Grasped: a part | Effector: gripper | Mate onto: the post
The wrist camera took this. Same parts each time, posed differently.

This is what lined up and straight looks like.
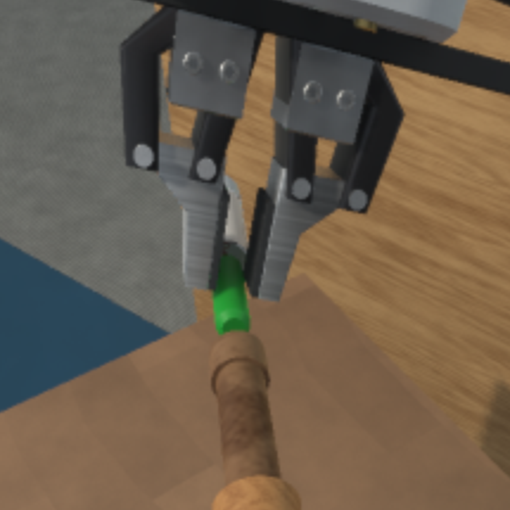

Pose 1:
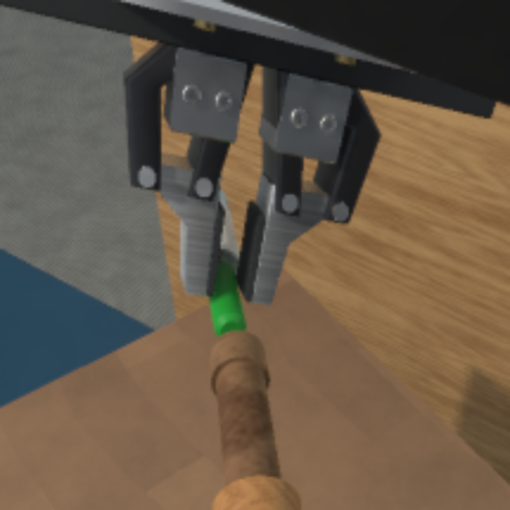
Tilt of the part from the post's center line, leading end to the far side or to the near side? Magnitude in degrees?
1 deg to the far side
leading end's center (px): [237, 355]

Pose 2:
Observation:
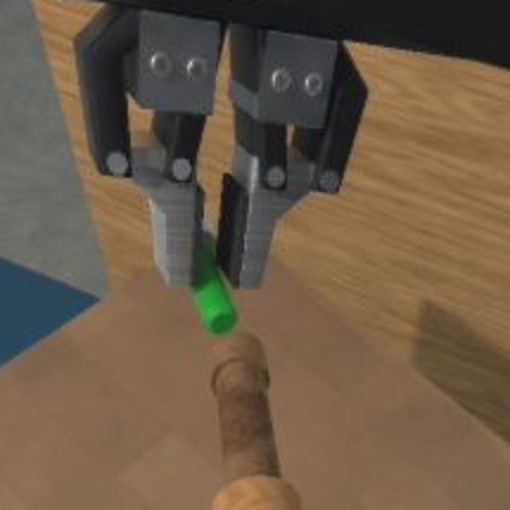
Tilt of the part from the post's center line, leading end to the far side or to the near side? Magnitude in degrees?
8 deg to the far side
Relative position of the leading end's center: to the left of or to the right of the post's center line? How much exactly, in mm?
0.6 mm right
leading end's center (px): [237, 355]

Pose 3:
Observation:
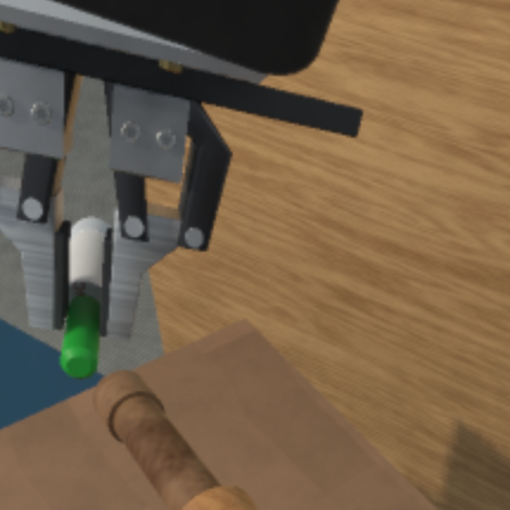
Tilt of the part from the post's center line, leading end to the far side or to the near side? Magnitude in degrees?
7 deg to the far side
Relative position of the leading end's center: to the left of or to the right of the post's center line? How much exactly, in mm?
11.0 mm right
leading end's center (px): [120, 396]
